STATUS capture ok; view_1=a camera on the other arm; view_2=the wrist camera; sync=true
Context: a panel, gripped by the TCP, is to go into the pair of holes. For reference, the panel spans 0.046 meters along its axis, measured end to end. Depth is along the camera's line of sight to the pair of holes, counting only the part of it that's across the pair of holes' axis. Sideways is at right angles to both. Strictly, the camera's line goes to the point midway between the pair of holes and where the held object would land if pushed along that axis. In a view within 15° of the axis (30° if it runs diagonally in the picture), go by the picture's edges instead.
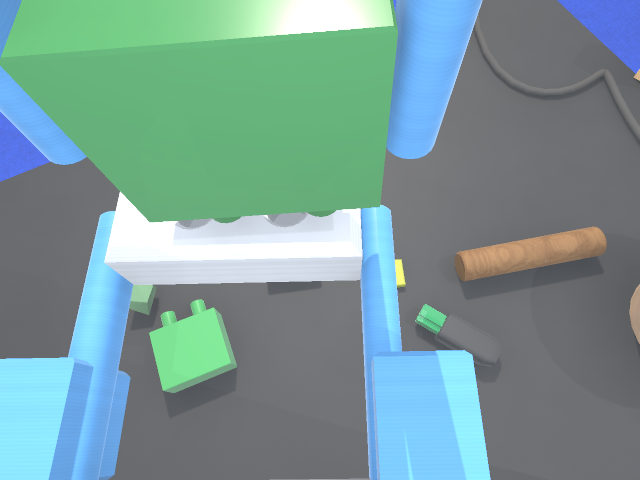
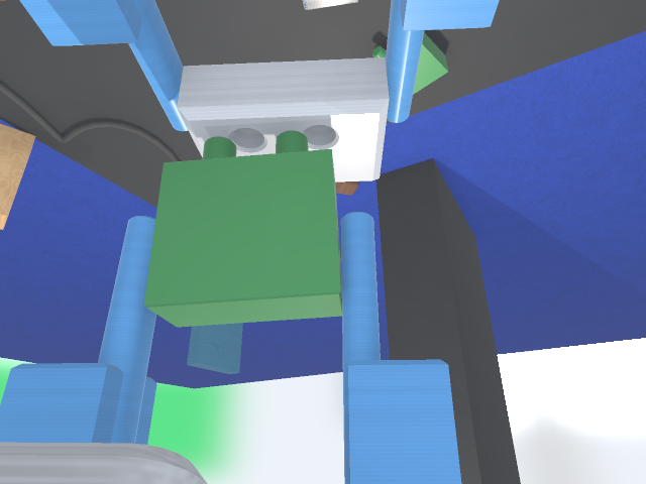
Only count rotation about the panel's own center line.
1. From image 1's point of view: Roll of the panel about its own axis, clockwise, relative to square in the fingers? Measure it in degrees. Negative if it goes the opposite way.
-2
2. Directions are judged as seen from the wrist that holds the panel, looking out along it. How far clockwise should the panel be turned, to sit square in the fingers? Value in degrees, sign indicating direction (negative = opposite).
2
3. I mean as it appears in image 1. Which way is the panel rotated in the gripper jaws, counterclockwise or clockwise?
counterclockwise
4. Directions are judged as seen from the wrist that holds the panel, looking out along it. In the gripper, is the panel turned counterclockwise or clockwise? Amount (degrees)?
2 degrees counterclockwise
